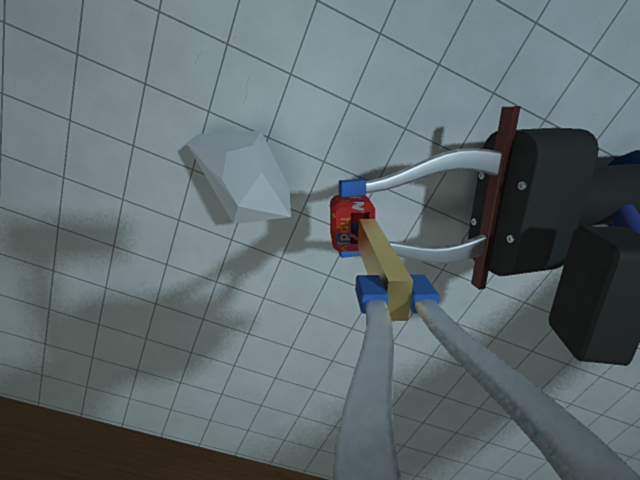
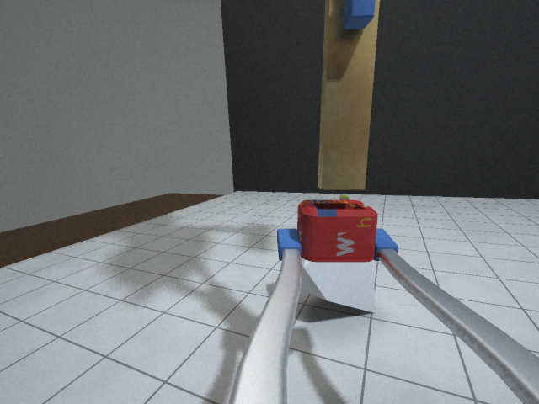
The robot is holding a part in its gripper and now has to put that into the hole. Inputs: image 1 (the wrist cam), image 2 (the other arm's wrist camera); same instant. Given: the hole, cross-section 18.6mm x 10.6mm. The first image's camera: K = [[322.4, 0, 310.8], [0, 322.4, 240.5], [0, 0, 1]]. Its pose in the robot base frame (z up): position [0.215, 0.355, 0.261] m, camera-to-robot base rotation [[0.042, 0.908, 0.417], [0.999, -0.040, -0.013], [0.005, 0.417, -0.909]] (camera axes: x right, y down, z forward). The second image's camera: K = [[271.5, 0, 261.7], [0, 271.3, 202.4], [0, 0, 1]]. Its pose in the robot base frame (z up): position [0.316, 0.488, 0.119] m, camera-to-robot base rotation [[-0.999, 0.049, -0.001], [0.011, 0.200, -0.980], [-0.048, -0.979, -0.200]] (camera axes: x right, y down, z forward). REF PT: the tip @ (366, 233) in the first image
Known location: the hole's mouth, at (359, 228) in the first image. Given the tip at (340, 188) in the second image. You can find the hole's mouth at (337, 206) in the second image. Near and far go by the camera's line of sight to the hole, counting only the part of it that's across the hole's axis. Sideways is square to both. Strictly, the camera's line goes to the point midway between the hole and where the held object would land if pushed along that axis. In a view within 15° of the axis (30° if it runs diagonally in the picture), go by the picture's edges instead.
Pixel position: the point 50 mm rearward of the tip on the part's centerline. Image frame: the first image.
(387, 277)
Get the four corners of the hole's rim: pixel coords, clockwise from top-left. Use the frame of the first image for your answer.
(350, 212), (369, 212), (368, 243), (350, 243)
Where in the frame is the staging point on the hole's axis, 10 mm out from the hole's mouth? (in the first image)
(362, 234)
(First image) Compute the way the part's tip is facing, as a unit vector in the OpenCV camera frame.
[-0.01, -0.37, 0.93]
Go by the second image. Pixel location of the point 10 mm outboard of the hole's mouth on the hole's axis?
(339, 181)
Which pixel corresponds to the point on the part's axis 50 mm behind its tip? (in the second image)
(348, 48)
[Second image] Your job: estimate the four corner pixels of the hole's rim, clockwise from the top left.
(312, 203), (356, 203), (365, 209), (317, 209)
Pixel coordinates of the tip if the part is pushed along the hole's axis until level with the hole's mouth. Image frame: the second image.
(339, 207)
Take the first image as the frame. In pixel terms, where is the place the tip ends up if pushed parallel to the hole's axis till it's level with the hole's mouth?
(363, 228)
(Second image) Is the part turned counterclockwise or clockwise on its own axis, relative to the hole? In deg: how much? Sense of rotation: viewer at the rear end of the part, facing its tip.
clockwise, 2°
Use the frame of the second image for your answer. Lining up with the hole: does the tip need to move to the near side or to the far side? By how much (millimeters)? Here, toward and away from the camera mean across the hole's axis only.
far side, 2 mm
